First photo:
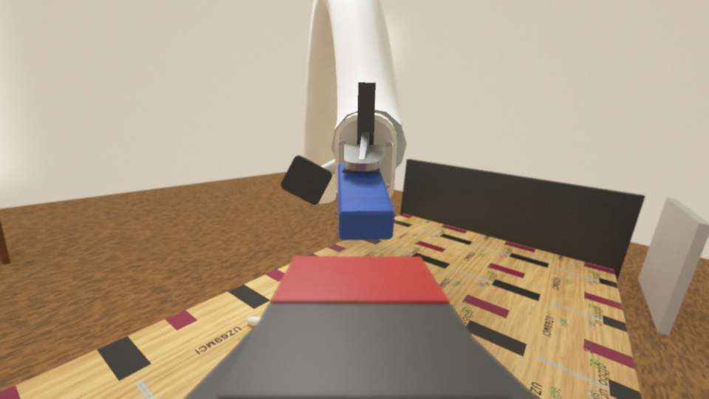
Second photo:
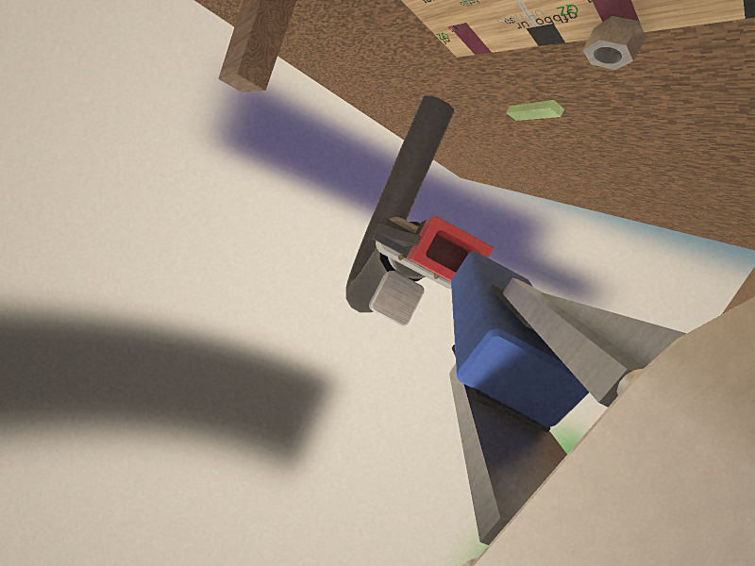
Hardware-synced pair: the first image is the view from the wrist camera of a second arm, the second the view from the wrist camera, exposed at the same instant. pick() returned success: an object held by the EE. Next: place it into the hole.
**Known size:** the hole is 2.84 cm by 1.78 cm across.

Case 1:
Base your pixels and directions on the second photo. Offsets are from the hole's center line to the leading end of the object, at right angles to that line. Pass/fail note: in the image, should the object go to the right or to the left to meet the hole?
To the left

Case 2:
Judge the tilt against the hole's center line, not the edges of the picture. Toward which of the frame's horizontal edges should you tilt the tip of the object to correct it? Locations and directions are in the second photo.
Toward the bottom edge

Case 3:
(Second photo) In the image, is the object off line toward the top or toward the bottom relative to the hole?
Toward the bottom

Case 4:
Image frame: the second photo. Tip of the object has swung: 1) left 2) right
2
